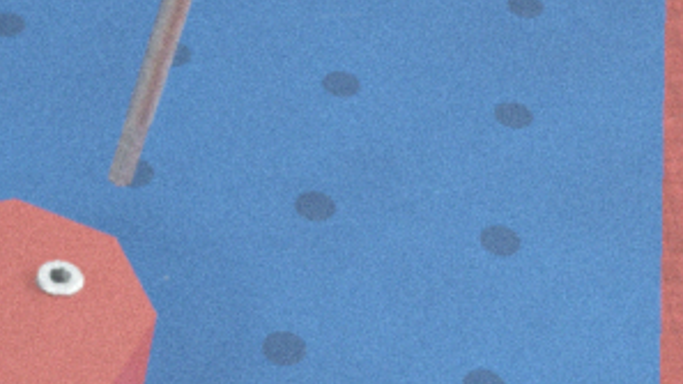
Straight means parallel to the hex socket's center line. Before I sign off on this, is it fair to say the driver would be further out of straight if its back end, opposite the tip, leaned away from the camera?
Yes
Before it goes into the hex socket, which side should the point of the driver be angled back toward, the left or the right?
It should be angled back toward the right.
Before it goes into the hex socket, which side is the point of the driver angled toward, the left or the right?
It's angled toward the left.
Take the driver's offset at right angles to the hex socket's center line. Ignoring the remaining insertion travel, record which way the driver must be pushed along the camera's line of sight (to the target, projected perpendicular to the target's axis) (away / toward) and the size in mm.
Away, 6.3 mm
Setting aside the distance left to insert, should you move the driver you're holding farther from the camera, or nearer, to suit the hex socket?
Farther
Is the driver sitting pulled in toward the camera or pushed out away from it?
Pulled in toward the camera, 6.3 mm.
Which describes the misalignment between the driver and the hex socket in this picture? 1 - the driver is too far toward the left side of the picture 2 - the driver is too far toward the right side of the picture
2
